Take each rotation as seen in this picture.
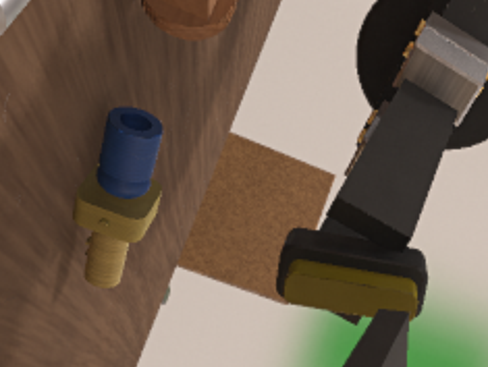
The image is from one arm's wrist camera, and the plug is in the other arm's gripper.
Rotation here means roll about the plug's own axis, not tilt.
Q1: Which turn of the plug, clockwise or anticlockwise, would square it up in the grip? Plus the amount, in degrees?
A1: 18° clockwise
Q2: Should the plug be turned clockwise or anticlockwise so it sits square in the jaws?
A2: Clockwise
